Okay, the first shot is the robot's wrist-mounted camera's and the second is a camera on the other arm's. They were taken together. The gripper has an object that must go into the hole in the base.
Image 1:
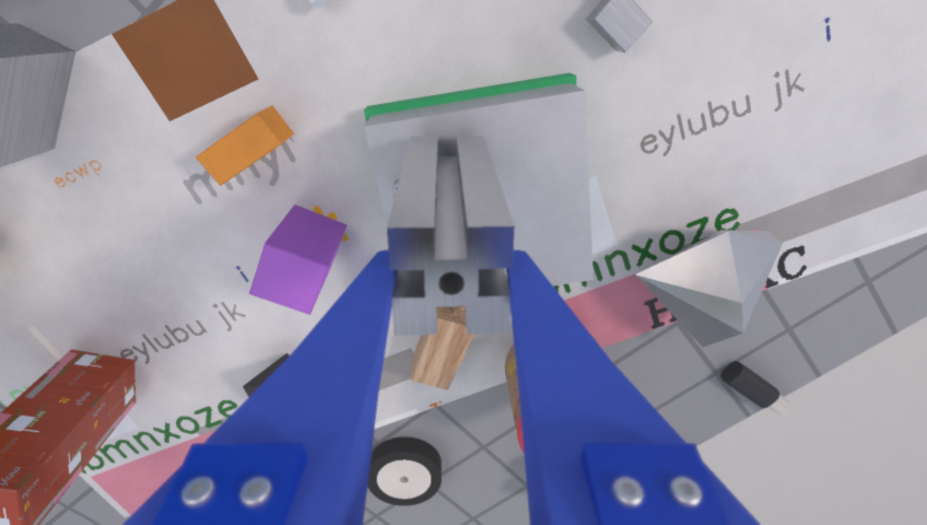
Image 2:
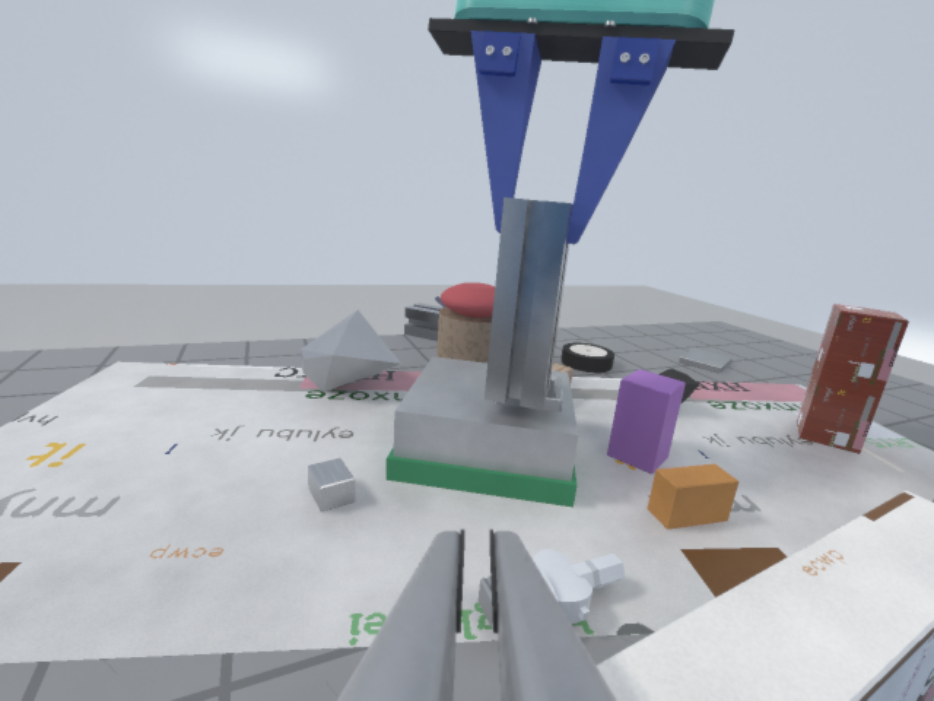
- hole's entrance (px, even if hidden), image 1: (442, 218)
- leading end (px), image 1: (447, 171)
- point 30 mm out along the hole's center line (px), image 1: (442, 245)
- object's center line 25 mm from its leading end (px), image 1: (448, 189)
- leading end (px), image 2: (517, 394)
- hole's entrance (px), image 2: (529, 383)
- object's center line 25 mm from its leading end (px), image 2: (523, 350)
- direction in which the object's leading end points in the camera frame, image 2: [-0.09, 0.95, 0.30]
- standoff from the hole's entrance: 0.12 cm
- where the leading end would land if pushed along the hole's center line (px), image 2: (517, 396)
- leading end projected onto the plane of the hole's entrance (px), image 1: (447, 170)
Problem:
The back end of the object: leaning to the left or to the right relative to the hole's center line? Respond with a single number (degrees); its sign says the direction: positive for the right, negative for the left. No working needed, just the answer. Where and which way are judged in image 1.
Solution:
0
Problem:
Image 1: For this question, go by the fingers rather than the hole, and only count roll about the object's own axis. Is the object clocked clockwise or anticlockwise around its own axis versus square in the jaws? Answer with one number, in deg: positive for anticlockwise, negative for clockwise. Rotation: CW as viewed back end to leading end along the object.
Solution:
0
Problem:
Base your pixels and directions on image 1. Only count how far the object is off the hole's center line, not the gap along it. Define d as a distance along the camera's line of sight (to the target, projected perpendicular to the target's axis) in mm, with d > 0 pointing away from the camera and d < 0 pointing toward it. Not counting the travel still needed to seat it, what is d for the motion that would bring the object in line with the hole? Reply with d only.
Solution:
21.4
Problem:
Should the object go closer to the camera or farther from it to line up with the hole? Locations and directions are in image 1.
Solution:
Farther
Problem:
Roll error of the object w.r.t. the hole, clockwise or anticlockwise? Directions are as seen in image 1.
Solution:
clockwise
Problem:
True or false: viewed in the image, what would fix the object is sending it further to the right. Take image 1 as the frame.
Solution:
False
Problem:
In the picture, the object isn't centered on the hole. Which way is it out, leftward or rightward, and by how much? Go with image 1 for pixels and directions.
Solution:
Rightward, 2.9 mm
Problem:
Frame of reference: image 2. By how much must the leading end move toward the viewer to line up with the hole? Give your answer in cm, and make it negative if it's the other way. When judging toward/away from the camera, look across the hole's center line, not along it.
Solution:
-2.09
